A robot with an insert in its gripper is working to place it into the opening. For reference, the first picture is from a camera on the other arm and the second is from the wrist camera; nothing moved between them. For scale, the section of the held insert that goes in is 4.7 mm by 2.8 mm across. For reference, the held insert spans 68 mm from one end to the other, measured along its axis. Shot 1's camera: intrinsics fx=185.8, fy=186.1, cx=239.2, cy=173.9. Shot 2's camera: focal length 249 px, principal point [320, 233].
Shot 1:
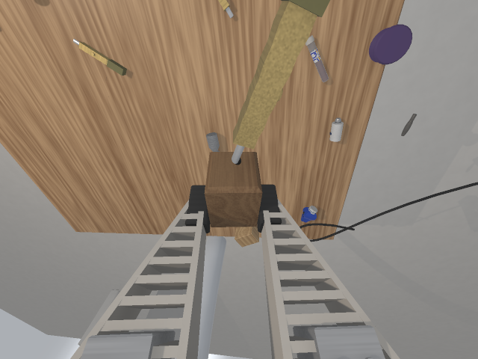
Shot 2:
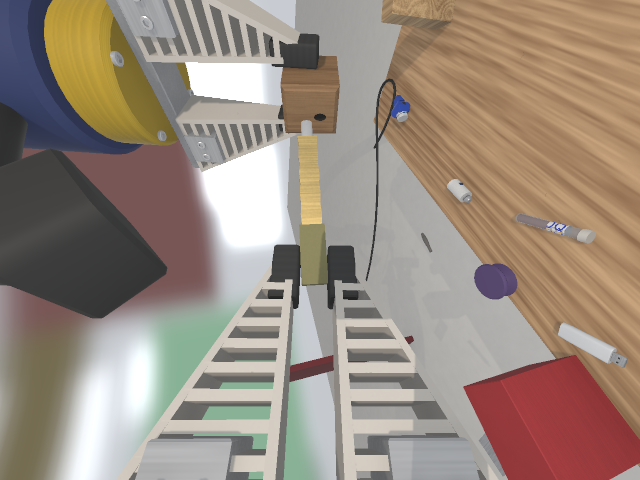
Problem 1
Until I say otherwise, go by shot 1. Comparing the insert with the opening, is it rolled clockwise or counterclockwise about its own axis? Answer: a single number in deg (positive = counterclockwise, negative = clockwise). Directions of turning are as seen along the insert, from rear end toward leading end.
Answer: 0
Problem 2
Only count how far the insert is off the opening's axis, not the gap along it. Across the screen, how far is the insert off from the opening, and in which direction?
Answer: 1.1 mm to the left
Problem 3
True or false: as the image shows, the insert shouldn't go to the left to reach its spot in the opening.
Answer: True
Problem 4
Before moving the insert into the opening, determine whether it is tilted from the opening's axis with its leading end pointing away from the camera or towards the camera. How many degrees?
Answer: Towards, 4°
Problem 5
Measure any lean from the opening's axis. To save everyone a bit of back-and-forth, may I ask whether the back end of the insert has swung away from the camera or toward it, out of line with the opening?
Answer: Away
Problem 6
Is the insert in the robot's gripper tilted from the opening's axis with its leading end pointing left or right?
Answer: Left
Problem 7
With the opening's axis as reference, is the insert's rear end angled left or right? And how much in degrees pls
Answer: Right, 18°
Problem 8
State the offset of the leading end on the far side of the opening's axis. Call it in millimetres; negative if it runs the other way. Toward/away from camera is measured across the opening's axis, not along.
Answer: -6.0
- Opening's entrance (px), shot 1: [237, 160]
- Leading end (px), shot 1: [234, 159]
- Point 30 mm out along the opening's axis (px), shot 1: [238, 90]
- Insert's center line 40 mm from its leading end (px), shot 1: [284, 42]
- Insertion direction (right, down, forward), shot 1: [-0.02, 0.69, 0.73]
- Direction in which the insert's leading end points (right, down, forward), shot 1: [-0.33, 0.69, 0.64]
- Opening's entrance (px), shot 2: [320, 117]
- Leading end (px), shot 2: [306, 122]
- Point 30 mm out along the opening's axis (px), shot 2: [321, 163]
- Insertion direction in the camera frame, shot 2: [-0.01, -0.84, 0.55]
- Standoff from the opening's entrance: 5.8 mm
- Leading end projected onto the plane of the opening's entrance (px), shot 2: [306, 114]
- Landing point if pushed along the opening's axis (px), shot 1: [234, 170]
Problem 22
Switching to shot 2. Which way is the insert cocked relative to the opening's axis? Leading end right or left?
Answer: Left
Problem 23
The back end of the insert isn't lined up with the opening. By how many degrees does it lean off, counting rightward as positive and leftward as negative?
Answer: +3°
